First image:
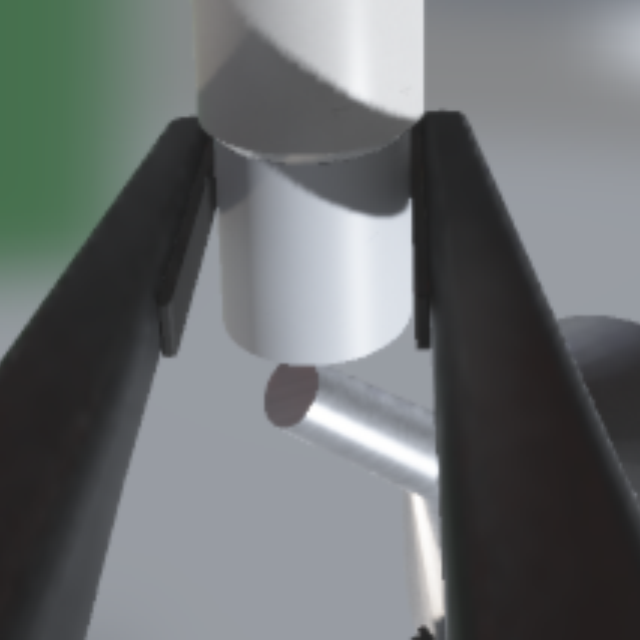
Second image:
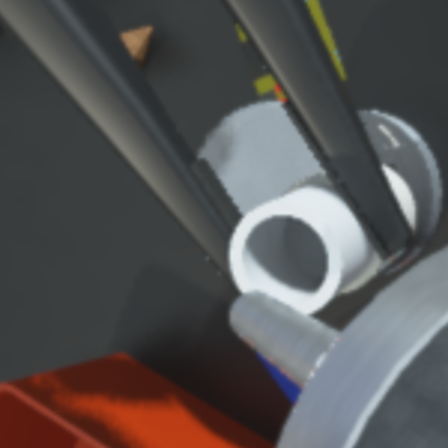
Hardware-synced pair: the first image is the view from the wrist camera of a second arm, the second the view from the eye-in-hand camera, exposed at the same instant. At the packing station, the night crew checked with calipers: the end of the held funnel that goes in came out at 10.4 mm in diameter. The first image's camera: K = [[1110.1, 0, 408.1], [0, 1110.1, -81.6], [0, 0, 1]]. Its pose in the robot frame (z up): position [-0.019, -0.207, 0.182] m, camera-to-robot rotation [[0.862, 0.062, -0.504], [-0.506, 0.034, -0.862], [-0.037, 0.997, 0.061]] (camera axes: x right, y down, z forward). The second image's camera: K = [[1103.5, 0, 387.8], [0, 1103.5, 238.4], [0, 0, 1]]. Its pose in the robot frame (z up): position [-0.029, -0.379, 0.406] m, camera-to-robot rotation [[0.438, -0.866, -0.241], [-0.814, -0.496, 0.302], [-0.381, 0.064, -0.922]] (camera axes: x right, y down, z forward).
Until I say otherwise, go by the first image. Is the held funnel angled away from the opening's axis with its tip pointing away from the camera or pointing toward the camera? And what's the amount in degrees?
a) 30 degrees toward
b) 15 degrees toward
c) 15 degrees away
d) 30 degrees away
a
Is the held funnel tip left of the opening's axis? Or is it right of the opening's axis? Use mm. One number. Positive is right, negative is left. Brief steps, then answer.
Tip at (291, 390), opening at (317, 307)
Gap along the axis ≈ 14.1 mm
Pushed straight in, it lands at (287, 283)
Its miss has a component of 29.9 px left
Scale that way ≈ 8.88 px/mm
Offset = 29.9 / 8.88 = 3.4 mm
Answer: -3.4
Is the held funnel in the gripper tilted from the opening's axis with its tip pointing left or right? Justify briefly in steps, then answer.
Tip at (291, 390)
20 mm back along its center line: (389, 436)
If it were straight, that would be at (296, 534)
The difference has a component of 98.0 px right
At about 7.97 px/mm, that's 98.0 / 7.97 = 12.3 mm
Its tail end leans asin(12.3 / 20) = 38° that way, so its tip points left
Answer: Left
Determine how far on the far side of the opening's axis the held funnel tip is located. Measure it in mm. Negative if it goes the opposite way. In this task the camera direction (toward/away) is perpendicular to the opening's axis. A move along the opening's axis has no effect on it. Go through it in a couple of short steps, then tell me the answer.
The first image: tip at (291, 390), opening at (317, 307)
The second image: tip at (252, 314), opening at (285, 260)
Let g be the gap along the axis, d the offset away from the first image's camera, and s the offset to the right in the first image
s ≈ -3.4 mm
In the first image it looks 9.1 mm out along the axis: 0.85 g - 0.53 d - 0.01 s = 9.1
In the second image it looks 5.0 mm across the axis (down is positive): 1.0 d + 0.08 s = 5.0
Solving: g = 14.0 mm, d = 5.3 mm
Answer: +5.3
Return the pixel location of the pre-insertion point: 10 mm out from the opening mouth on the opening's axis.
(320, 386)
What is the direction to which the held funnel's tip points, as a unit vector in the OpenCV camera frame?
[-0.57, -0.55, -0.61]
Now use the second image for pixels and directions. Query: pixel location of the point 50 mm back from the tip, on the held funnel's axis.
(418, 427)
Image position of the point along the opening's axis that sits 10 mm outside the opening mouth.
(264, 272)
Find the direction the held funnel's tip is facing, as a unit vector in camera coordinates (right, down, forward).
[-0.53, -0.24, 0.82]
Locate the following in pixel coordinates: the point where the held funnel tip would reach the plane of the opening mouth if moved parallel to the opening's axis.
(282, 294)
